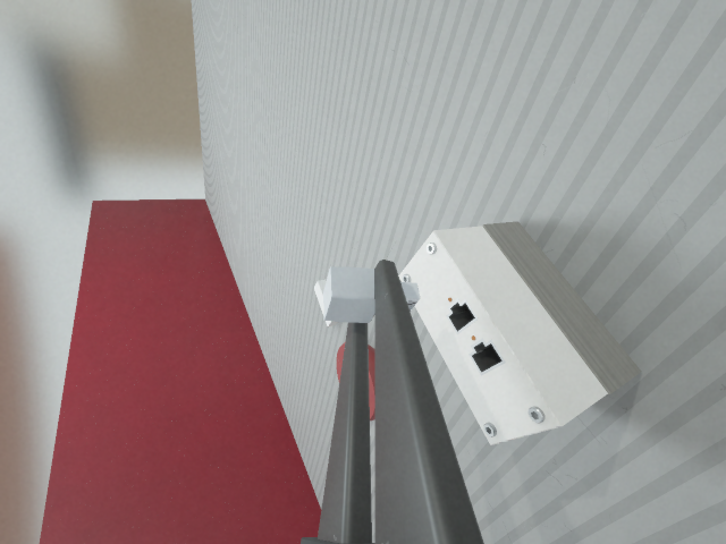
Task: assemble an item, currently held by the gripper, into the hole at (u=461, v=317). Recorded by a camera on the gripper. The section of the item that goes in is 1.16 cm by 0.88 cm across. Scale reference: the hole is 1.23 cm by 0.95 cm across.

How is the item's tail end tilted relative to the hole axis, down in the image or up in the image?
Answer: Up
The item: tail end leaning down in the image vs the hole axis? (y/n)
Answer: No
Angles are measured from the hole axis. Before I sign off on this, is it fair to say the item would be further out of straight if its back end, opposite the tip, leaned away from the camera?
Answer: Yes
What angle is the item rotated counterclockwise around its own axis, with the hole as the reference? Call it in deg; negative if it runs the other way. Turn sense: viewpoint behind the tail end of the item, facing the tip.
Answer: 0
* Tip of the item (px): (413, 298)
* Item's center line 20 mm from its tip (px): (361, 296)
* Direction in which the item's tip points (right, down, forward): [0.97, 0.07, 0.25]
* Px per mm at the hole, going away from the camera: 1.8
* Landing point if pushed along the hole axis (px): (457, 288)
